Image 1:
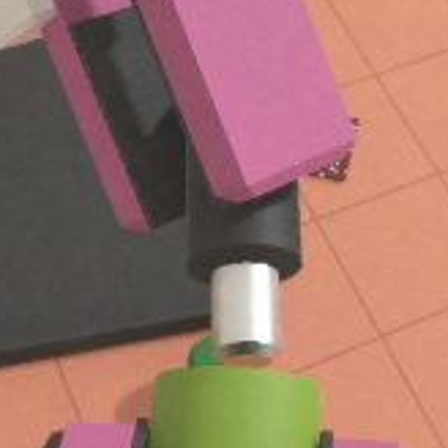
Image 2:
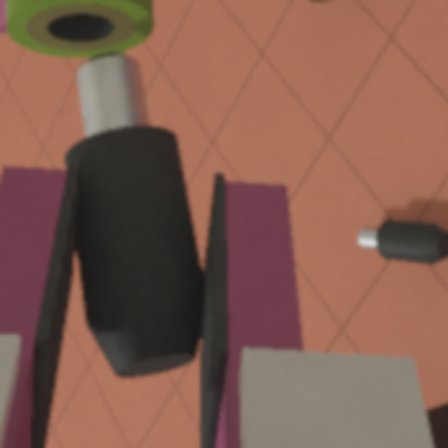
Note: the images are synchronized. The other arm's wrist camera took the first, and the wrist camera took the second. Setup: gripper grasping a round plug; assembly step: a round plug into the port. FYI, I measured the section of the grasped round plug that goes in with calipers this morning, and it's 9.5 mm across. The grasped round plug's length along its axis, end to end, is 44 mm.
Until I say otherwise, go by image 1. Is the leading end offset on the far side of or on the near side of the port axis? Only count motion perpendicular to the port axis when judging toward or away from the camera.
far side
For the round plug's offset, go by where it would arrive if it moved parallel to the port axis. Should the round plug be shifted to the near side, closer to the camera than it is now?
Yes
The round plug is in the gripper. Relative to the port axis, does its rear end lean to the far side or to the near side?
far side
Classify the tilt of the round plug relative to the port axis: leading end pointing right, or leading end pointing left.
right
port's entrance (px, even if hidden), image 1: [238, 384]
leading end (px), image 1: [247, 362]
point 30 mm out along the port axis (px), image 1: [254, 171]
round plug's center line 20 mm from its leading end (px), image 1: [243, 227]
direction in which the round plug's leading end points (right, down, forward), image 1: [0.06, 0.90, -0.44]
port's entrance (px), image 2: [81, 28]
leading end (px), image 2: [107, 62]
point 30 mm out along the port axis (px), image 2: [81, 228]
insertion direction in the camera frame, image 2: [-0.08, -0.87, 0.48]
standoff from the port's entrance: 0.0041 m
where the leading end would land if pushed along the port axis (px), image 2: [107, 37]
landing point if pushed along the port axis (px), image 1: [244, 392]
